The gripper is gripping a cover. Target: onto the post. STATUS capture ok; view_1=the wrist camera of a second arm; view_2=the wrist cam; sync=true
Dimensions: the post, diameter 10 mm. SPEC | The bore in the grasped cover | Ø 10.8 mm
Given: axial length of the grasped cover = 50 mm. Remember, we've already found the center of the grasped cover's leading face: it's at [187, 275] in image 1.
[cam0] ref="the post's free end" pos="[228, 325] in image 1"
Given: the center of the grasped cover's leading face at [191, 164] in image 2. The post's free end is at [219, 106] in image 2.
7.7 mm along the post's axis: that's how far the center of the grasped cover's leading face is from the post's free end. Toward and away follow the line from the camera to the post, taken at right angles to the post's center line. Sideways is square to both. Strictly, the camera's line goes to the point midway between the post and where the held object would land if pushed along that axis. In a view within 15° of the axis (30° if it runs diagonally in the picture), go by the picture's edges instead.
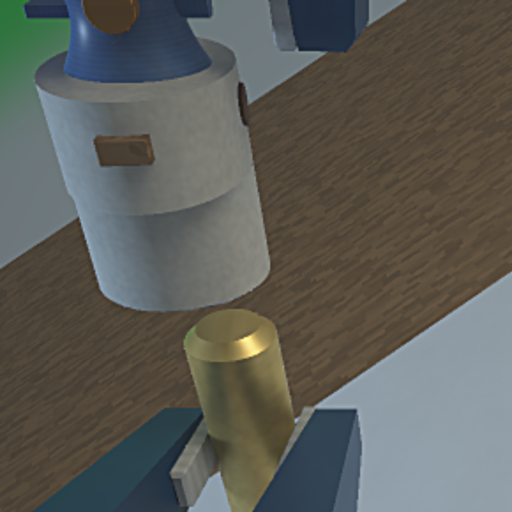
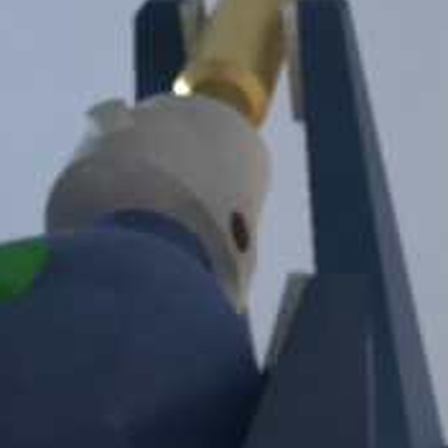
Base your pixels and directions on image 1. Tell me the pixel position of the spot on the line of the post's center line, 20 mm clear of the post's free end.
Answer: [185, 149]
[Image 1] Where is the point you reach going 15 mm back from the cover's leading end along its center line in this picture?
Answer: [154, 128]
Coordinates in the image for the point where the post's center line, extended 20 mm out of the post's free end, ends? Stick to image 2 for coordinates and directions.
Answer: [180, 205]
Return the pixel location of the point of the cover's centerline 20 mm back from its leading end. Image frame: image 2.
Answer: [146, 264]
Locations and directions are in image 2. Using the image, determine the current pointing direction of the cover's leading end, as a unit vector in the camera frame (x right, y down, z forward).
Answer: [-0.01, -0.54, 0.84]
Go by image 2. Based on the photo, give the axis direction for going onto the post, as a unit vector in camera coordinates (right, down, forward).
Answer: [0.00, -0.58, 0.81]
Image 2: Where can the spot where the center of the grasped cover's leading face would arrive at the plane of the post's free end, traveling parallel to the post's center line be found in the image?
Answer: [206, 128]
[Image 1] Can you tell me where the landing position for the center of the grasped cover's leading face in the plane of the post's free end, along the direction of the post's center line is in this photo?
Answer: [204, 337]
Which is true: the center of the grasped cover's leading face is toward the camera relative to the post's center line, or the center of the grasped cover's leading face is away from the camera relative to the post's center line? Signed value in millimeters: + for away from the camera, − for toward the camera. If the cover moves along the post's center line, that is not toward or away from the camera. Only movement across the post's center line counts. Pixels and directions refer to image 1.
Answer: -2
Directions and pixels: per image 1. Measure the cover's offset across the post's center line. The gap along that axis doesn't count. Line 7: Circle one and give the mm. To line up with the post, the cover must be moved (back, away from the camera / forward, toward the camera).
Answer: Back, away from the camera, 2 mm
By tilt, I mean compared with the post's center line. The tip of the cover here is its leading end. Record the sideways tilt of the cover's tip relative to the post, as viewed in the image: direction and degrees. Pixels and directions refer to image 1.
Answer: Left, 1.7°
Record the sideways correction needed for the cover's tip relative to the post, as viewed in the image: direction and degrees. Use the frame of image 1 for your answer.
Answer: Right, 1.7°
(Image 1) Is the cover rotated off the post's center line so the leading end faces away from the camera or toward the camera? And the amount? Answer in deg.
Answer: 2.8 deg toward
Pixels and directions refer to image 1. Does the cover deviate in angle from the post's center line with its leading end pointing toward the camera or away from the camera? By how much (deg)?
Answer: 2.8 deg toward
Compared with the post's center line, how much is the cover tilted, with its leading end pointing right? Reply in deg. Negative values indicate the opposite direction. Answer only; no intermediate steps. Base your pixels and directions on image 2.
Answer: 1.1
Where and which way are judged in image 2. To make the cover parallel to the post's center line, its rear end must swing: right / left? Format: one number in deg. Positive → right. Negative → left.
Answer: 1.1
